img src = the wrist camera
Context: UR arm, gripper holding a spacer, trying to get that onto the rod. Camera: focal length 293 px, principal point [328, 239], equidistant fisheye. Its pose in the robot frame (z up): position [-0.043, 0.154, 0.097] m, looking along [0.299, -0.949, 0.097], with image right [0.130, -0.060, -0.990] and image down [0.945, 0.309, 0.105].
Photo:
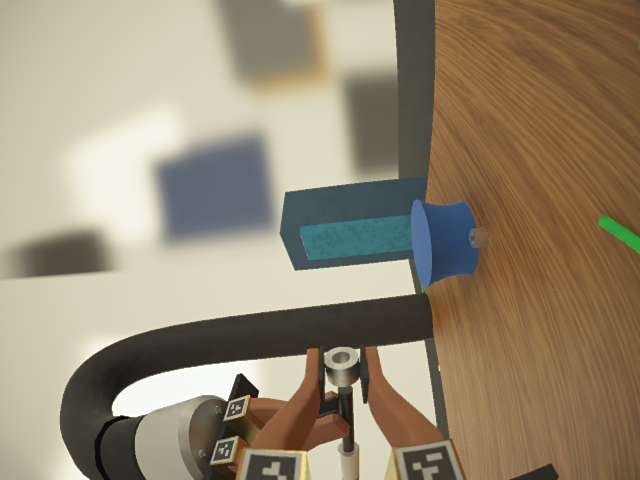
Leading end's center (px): [343, 375]
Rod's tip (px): [345, 388]
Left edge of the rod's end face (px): [337, 389]
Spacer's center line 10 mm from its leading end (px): [341, 359]
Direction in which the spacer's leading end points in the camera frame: [0.13, 0.94, 0.30]
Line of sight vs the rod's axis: 43.0 degrees
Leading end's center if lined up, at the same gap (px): [344, 375]
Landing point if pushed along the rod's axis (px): [344, 389]

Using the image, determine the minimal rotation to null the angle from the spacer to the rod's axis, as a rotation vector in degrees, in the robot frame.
[0, -3, 0]

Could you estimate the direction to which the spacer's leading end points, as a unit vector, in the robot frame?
[1.00, 0.00, 0.00]

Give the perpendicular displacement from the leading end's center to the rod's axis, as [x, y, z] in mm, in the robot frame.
[0.0, -0.2, -0.2]

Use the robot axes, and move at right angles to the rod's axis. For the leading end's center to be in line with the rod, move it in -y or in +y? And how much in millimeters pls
0 mm

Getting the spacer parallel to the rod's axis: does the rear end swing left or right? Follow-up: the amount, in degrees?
Right, 3.4 degrees
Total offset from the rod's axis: 0 mm
